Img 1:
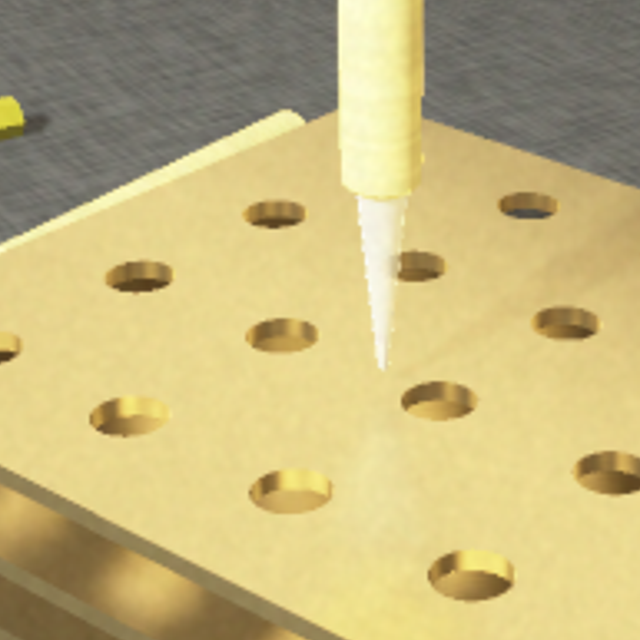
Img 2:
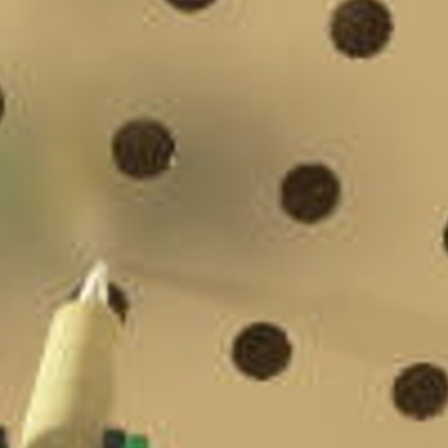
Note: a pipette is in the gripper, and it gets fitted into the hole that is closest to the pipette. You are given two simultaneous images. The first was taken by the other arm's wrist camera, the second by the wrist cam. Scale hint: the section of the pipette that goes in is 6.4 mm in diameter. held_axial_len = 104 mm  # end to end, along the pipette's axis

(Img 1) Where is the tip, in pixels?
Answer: [383, 367]
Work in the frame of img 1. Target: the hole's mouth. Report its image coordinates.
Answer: [439, 400]
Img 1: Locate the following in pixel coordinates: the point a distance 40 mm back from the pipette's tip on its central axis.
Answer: [380, 85]
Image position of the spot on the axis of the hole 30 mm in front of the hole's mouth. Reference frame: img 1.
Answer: [439, 189]
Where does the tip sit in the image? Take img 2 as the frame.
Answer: [100, 266]
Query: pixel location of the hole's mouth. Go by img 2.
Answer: [98, 310]
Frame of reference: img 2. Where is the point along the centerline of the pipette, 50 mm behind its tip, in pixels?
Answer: [73, 402]
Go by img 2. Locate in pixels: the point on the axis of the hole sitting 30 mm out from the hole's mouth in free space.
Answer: [91, 382]
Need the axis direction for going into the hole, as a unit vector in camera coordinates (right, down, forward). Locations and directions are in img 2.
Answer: [-0.03, -0.20, 0.98]
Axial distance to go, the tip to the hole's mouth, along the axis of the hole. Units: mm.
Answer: 3 mm
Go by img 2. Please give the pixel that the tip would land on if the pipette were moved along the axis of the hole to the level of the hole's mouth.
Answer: [101, 261]
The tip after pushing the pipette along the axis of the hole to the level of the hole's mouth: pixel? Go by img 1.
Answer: [383, 386]
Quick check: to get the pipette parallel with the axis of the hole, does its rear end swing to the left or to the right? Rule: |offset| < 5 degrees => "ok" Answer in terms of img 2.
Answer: ok
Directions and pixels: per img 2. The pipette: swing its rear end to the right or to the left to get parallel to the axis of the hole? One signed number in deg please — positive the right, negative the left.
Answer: 2
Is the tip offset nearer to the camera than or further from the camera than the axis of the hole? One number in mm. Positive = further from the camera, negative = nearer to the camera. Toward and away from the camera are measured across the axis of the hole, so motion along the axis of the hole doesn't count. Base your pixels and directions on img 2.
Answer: -8
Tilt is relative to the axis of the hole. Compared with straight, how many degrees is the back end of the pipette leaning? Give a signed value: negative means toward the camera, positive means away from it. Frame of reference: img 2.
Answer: +2°
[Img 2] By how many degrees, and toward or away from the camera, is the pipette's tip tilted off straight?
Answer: 2 degrees, toward the camera.
